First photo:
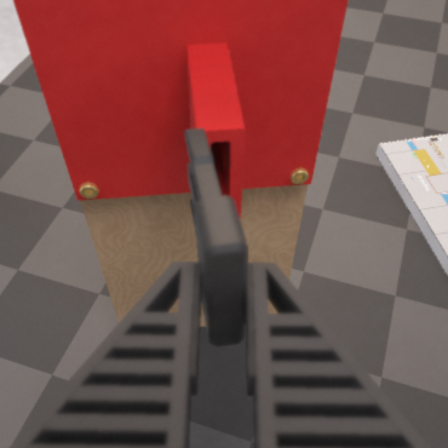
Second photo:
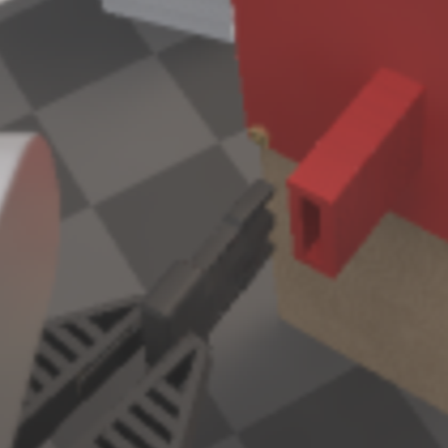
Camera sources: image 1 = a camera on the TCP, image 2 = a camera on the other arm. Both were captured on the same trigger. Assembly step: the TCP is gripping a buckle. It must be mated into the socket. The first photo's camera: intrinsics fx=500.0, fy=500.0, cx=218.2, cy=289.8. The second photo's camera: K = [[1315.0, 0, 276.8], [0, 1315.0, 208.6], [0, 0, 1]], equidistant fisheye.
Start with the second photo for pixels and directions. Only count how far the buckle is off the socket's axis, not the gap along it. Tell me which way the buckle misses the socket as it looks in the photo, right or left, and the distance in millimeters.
Left, 9.9 millimeters
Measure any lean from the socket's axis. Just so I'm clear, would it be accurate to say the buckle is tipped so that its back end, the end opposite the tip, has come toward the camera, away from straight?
Yes
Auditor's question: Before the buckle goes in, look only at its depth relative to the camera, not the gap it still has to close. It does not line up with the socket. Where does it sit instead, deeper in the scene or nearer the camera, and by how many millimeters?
Nearer the camera, 6.7 mm
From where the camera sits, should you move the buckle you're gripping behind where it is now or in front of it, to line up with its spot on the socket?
Behind
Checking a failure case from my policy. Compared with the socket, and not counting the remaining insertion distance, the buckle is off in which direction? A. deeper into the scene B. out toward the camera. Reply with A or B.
B
